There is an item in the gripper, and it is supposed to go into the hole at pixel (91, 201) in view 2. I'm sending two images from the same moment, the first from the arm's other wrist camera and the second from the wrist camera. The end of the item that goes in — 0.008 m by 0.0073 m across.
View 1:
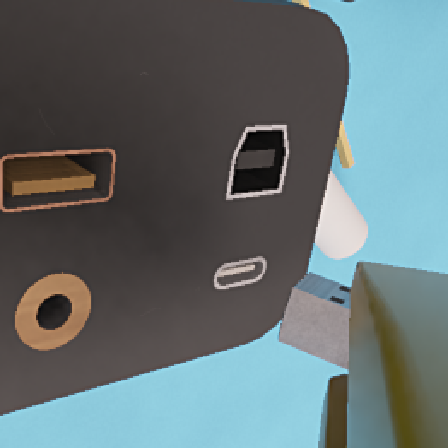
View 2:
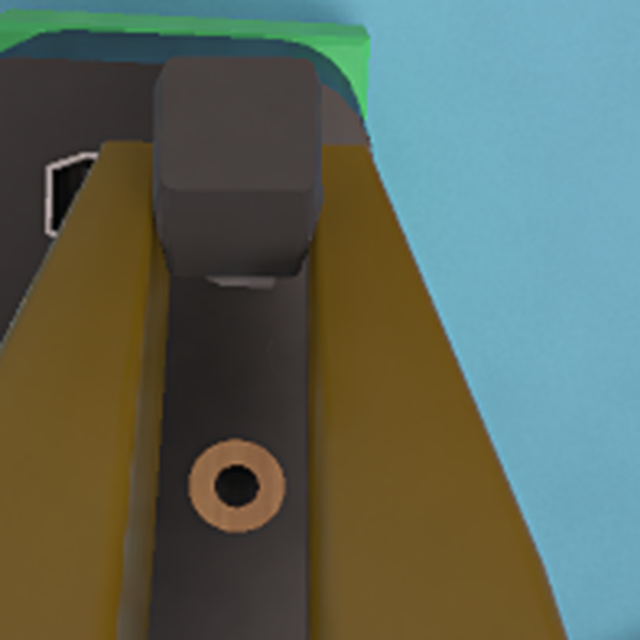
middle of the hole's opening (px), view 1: [260, 161]
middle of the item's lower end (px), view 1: [294, 303]
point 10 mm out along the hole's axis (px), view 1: [315, 188]
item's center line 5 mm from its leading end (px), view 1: [329, 317]
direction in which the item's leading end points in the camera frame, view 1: [-0.89, -0.39, 0.25]
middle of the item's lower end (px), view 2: [233, 243]
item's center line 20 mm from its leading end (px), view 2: [235, 199]
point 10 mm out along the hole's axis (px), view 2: [76, 222]
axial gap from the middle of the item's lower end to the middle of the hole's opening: 11.4 mm
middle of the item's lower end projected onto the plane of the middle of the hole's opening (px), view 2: [238, 217]
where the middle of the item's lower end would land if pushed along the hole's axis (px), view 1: [236, 267]
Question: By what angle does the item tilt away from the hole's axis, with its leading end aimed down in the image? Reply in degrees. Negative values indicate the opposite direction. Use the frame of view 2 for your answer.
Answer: 23
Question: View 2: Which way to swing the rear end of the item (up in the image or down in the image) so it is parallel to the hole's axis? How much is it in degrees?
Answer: 23° down
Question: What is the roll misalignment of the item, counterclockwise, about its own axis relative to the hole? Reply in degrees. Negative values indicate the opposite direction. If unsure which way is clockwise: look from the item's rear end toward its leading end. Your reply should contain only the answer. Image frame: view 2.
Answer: 2
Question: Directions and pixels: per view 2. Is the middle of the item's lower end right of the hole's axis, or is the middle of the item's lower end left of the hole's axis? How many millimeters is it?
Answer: 14.6 mm right
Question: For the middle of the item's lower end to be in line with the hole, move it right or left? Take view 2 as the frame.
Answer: left
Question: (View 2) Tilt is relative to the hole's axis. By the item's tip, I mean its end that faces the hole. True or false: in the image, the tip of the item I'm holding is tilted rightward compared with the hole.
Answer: False
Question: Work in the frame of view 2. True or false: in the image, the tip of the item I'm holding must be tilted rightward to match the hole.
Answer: True
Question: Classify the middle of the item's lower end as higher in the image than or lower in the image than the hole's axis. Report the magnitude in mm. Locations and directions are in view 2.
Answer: 1.6 mm lower
